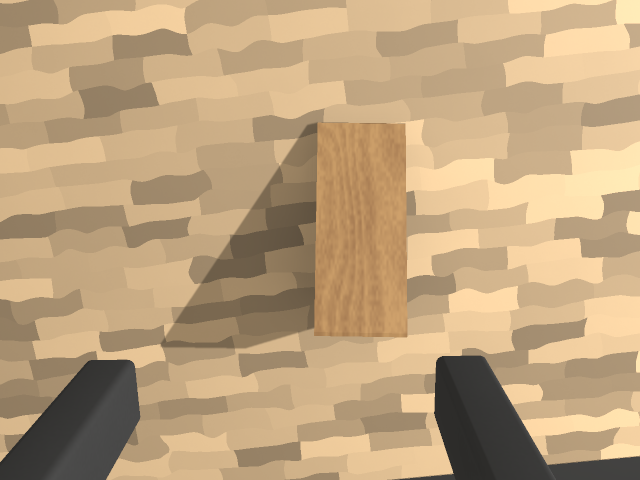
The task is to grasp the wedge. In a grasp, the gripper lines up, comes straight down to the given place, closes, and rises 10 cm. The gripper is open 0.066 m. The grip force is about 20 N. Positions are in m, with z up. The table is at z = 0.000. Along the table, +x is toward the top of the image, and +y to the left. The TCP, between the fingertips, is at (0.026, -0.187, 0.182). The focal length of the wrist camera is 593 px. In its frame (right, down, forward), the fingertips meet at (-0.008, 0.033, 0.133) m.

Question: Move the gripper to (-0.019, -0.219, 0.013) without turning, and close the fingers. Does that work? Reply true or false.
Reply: true
